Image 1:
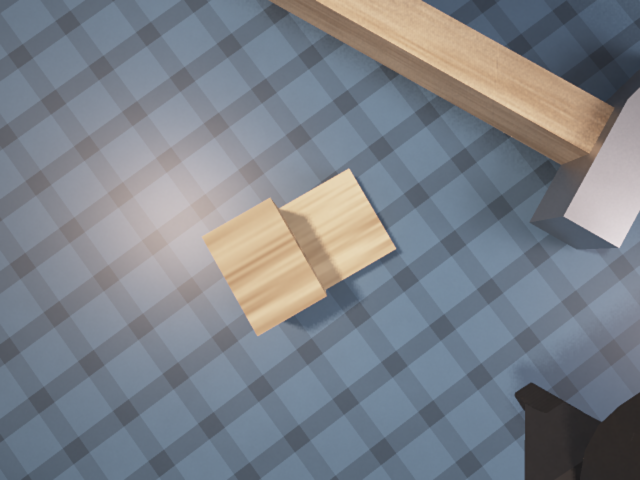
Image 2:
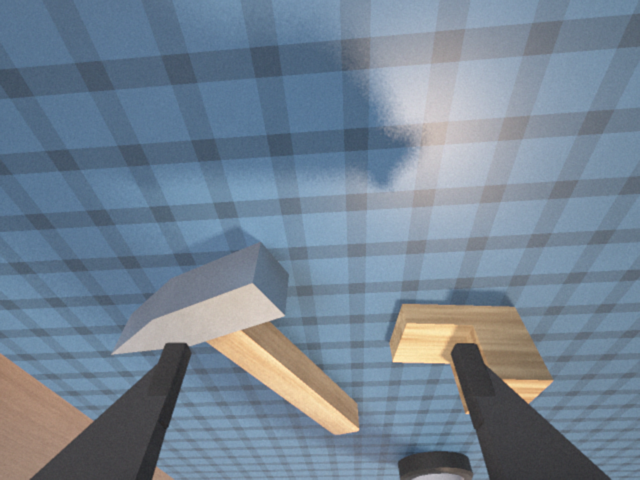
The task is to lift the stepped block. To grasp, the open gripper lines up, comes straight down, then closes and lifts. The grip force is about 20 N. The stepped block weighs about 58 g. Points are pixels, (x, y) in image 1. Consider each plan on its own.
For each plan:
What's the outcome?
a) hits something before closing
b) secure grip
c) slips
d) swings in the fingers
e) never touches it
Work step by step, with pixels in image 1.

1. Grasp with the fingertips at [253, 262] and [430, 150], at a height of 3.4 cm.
Way in: a finger hits the stepped block at [241, 257].
Answer: a

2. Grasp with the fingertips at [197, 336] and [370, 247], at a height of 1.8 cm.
Way in: clear.
The fingers overlap it by 3.0 cm from their tips.
Width at the pads: 3.1 cm
Once gripped, the pads press on it head-on.
Weight: about 58 g
Center of mass: [290, 254], 1.7 cm horizontally from the middle of where it's gripped
The pads can hold that.
Answer: b

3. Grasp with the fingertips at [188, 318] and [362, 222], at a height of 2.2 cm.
Way in: clear.
The fingers overlap it by 2.5 cm from their tips.
Width at the pads: 3.1 cm
Once gripped, the pads press on it head-on.
Weight: about 58 g
Center of mass: [290, 254], 1.1 cm horizontally from the middle of where it's gripped
The pads can hold that.
Answer: b
